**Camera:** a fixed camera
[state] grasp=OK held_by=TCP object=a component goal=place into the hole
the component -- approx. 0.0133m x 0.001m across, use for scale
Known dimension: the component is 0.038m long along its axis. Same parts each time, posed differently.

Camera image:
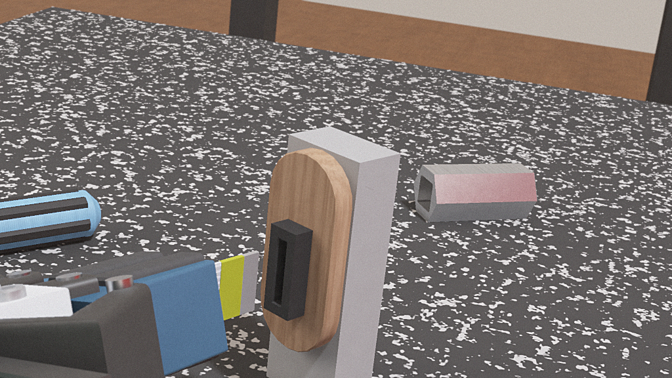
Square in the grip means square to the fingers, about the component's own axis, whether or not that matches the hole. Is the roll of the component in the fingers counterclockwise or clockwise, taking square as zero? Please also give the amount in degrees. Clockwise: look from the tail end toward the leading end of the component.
Clockwise, 19.4°
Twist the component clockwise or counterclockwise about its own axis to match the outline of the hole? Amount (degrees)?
0.0°
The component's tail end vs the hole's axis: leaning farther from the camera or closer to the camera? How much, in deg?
Farther, 0.2°

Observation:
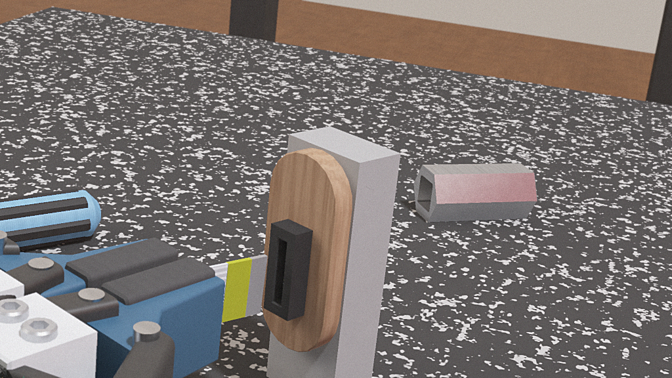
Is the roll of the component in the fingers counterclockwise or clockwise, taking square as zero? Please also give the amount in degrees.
Clockwise, 0.1°
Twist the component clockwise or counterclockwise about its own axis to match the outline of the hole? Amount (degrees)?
Counterclockwise, 1.4°
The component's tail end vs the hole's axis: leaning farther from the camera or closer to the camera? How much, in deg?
Farther, 3.4°

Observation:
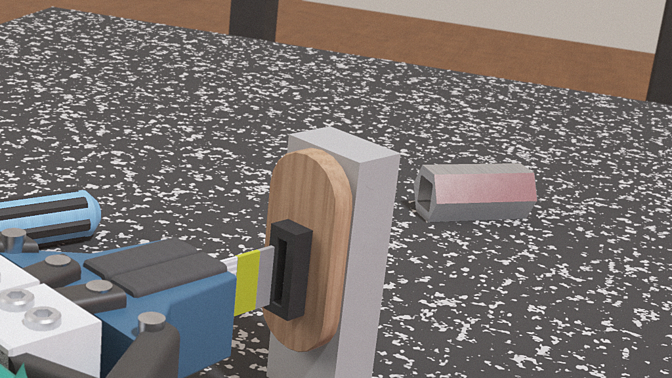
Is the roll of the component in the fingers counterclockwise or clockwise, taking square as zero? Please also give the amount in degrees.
0.0°
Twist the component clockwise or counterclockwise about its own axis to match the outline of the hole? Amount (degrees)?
0.0°
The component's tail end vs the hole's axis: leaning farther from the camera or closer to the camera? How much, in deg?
0.0°

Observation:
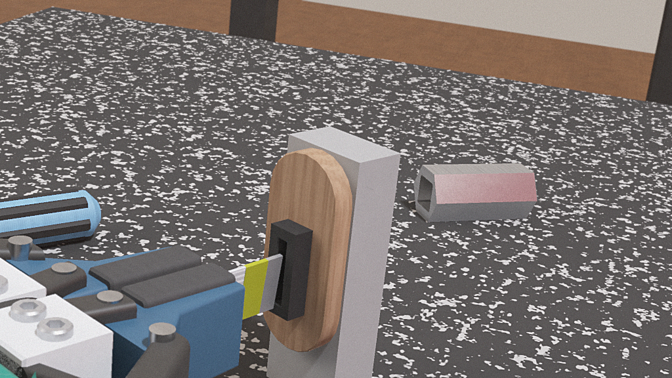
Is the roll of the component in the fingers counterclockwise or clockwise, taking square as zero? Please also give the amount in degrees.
Clockwise, 8.1°
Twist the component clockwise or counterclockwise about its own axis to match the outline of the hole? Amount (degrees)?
Counterclockwise, 8.1°
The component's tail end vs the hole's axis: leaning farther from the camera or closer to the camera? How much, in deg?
Farther, 1.8°

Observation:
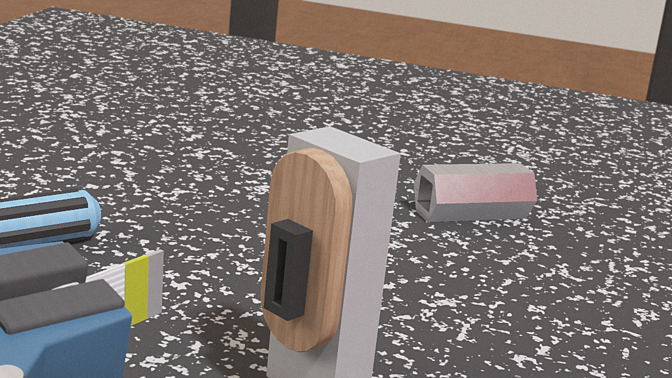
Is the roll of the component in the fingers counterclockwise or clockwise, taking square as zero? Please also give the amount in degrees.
Counterclockwise, 10.9°
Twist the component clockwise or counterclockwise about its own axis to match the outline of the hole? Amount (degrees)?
Clockwise, 1.3°
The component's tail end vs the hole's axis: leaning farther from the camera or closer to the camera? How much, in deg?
Closer, 6.3°

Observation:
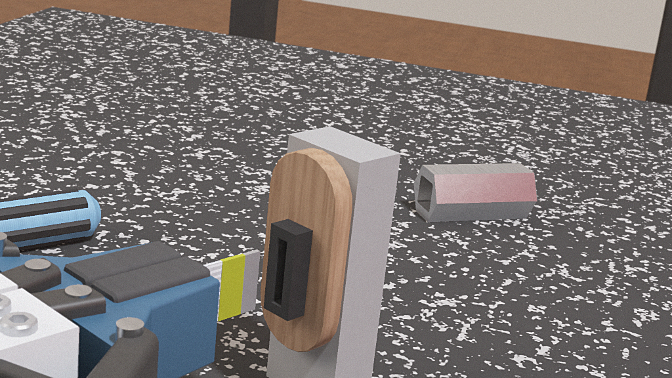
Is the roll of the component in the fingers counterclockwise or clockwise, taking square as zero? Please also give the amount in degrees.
0.0°
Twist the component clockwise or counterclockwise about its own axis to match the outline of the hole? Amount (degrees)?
0.0°
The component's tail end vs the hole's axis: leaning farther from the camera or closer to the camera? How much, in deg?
Farther, 0.3°

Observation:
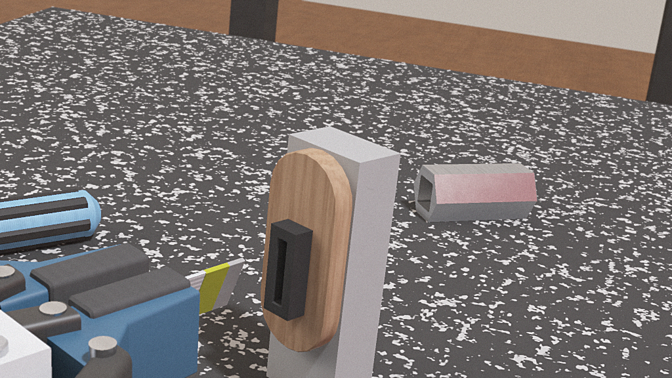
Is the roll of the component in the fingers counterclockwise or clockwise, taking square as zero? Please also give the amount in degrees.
Clockwise, 22.6°
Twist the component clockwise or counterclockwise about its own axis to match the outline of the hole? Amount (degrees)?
Counterclockwise, 22.9°
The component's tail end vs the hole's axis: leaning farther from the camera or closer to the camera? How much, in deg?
Farther, 2.3°

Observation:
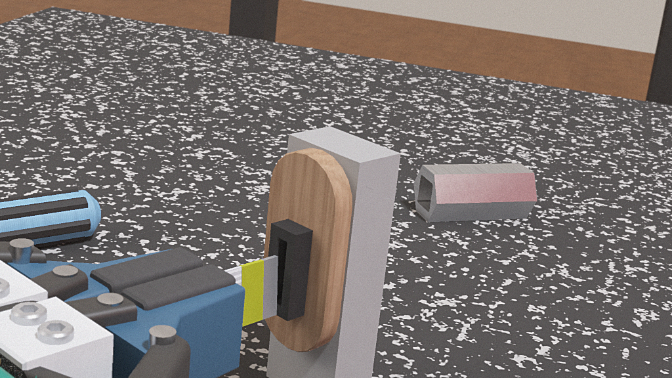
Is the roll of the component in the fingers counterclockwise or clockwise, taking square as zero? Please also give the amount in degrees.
Counterclockwise, 5.5°
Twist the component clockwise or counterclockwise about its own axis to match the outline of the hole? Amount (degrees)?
Clockwise, 5.5°
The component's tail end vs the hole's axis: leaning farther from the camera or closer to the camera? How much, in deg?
0.0°
